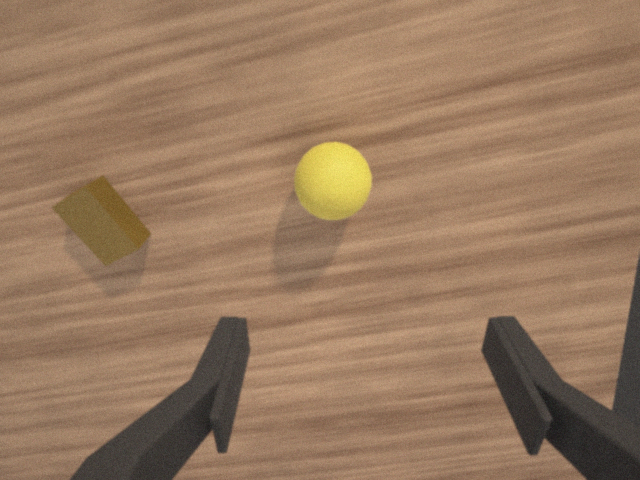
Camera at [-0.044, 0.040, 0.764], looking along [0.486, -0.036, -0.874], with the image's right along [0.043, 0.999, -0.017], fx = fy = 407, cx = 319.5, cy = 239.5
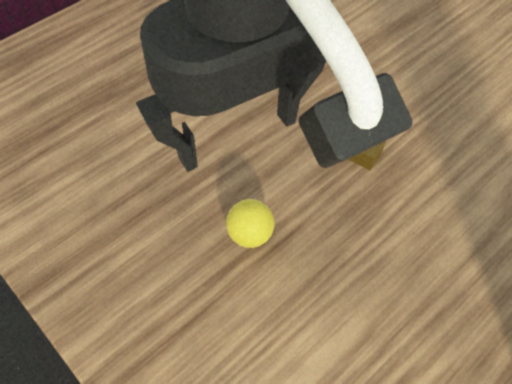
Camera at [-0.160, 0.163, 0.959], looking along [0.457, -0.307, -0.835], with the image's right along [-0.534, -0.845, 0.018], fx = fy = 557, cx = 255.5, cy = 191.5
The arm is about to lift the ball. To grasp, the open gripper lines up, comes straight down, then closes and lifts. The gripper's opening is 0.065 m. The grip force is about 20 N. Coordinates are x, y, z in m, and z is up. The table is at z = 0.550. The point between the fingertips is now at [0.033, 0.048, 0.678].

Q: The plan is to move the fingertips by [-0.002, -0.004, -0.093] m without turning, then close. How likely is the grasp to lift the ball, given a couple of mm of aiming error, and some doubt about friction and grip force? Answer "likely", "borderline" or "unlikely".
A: unlikely

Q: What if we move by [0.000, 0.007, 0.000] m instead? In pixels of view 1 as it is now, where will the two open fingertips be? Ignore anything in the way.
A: [274, 333] and [510, 333]

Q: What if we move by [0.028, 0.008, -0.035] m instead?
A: [294, 325] and [463, 325]

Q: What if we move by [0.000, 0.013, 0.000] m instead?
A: [294, 332] and [531, 332]

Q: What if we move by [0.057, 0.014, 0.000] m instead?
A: [309, 458] and [499, 460]
